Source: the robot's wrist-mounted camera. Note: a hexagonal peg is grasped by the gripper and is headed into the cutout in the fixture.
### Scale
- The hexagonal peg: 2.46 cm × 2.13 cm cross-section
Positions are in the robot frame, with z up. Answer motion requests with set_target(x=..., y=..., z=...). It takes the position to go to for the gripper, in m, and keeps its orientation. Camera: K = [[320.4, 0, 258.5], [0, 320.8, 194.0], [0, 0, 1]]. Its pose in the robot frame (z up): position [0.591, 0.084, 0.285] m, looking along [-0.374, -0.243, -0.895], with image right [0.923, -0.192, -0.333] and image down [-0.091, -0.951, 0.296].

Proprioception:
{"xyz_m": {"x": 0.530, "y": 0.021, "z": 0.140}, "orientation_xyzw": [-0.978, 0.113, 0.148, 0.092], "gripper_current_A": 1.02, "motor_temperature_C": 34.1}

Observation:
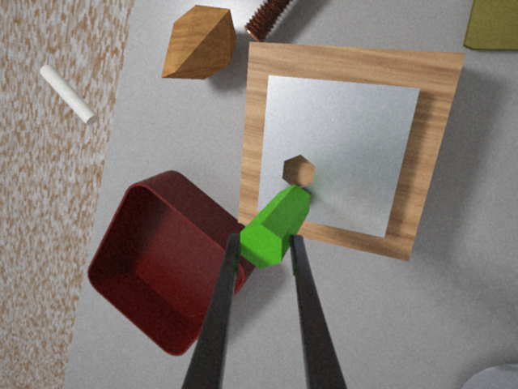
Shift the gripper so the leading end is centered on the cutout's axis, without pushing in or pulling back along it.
set_target(x=0.534, y=0.040, z=0.140)
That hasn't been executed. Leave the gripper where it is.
set_target(x=0.530, y=0.021, z=0.140)
